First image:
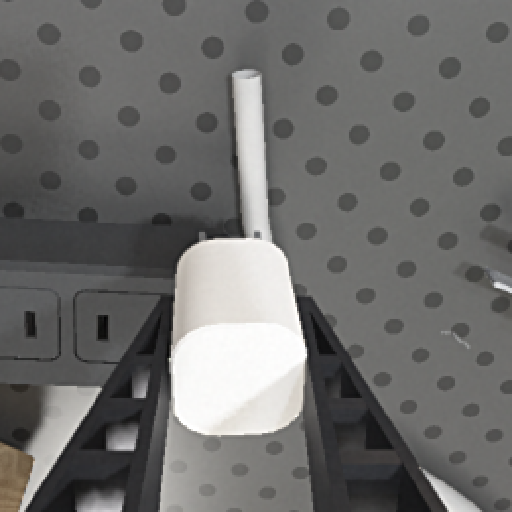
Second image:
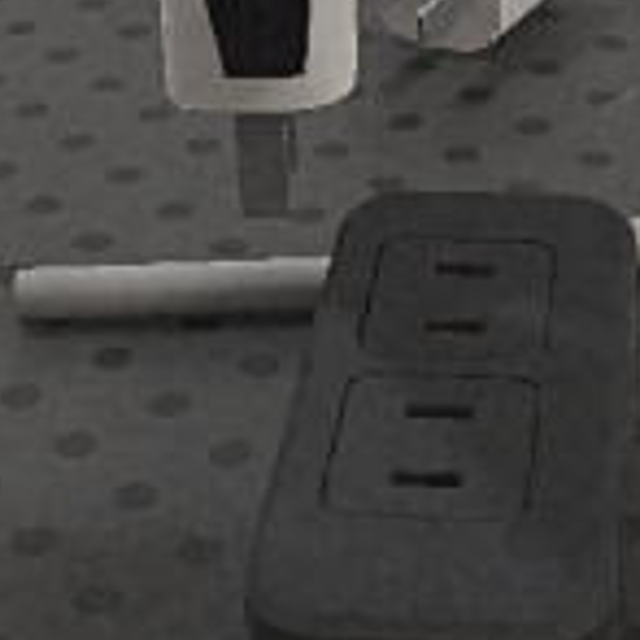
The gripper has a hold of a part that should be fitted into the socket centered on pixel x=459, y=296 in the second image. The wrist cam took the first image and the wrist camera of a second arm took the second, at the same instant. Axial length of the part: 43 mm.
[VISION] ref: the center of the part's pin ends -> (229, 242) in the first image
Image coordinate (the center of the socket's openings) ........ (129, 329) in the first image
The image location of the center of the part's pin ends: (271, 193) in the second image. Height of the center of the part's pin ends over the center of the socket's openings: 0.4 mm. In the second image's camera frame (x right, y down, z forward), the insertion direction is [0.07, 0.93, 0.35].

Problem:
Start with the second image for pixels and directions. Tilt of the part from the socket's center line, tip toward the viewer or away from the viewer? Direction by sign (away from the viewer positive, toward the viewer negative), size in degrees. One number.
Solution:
-2
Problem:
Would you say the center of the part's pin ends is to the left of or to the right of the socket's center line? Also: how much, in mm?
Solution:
Left, 22.5 mm
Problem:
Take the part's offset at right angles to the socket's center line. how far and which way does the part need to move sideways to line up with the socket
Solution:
22.5 mm right
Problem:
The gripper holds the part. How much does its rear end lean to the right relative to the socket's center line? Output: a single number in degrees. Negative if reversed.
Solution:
0
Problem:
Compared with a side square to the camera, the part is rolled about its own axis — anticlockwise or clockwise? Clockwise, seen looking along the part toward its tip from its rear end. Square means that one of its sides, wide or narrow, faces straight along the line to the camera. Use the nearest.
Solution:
Clockwise
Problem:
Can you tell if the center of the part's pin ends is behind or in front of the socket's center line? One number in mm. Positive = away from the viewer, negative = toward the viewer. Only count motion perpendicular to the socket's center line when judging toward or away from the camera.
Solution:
26.7
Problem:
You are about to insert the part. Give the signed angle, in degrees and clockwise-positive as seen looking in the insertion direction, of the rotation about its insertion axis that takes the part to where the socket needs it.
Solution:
+4°
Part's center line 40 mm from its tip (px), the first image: (238, 371)
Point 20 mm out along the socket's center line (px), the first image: (116, 393)
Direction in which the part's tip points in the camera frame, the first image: [-0.05, -0.33, 0.94]
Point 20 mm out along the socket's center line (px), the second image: (453, 146)
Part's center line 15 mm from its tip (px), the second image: (264, 87)
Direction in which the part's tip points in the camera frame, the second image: [0.07, 0.94, 0.33]
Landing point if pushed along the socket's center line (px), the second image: (271, 195)
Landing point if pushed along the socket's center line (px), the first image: (229, 241)
